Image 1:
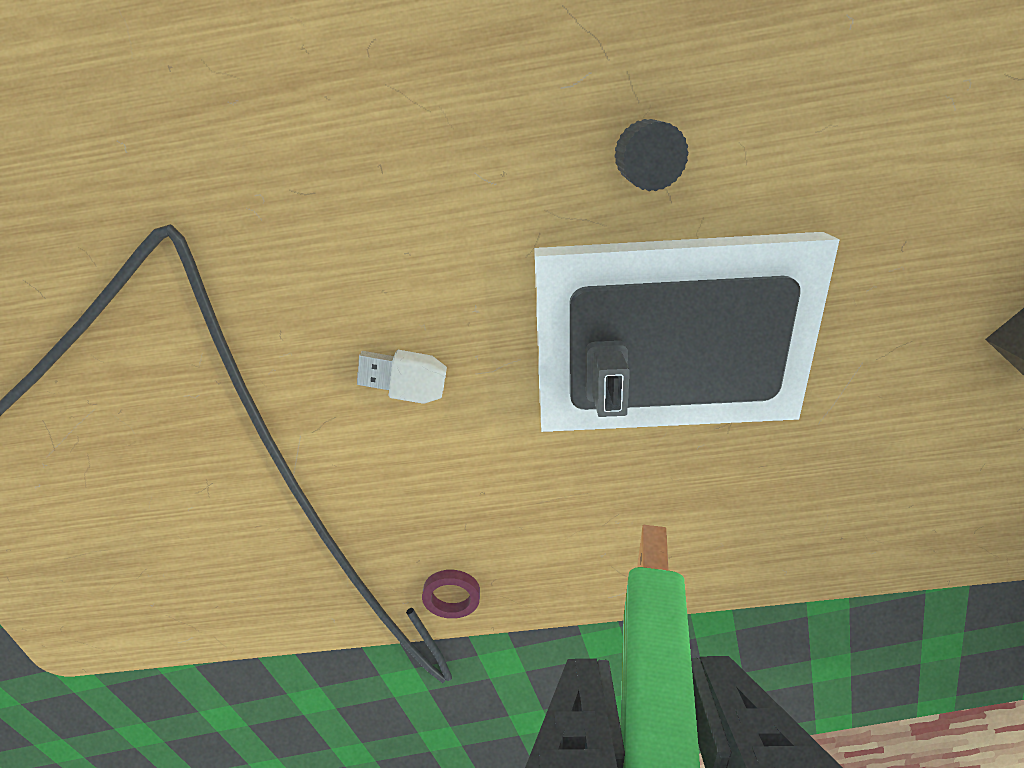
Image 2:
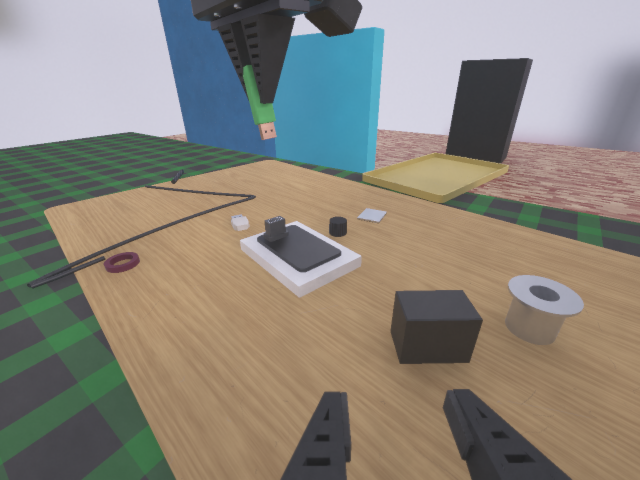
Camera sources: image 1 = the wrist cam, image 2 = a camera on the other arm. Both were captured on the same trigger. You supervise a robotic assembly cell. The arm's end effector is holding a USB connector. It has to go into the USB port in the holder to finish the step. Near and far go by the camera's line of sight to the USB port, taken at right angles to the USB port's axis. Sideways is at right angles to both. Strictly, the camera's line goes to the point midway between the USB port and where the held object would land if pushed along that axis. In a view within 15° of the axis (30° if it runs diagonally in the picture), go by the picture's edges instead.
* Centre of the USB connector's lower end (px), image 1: (651, 546)
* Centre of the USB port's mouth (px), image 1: (613, 393)
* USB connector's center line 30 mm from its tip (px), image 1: (655, 694)
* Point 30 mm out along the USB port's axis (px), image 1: (632, 448)
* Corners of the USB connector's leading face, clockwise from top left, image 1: (642, 523), (666, 526), (659, 568), (637, 565)
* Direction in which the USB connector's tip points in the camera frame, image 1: [0.19, -0.52, 0.83]
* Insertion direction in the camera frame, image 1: [0.00, -0.47, 0.88]
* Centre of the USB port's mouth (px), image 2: (274, 219)
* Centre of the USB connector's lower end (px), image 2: (269, 138)
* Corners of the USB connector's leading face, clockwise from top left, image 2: (261, 140), (274, 137), (276, 137), (264, 139)
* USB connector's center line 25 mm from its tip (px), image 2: (261, 105)
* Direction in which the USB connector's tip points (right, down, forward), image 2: [0.18, 0.92, 0.36]
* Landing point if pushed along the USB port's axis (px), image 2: (276, 217)
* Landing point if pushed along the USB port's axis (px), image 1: (600, 382)
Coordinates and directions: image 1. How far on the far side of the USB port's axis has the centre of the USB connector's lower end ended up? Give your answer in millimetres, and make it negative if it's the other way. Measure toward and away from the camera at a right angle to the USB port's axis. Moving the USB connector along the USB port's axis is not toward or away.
-5.2
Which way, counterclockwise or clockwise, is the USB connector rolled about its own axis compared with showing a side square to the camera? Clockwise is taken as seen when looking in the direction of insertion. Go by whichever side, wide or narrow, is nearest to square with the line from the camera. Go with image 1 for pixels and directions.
Clockwise
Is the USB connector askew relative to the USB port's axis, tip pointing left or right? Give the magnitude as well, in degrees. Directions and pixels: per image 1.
Right, 11.9°
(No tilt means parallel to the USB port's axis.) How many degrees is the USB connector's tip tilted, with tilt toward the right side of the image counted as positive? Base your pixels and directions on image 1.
11.9°
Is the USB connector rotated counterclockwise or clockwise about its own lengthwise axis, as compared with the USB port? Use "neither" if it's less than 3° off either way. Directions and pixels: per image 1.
neither
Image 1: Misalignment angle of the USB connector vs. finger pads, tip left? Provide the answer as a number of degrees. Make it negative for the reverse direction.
-11.4
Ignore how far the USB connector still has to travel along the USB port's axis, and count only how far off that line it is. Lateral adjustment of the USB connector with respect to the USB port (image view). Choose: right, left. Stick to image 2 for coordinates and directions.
Left
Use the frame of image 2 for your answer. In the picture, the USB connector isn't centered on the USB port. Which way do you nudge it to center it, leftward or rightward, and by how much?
Leftward, 1.5 mm
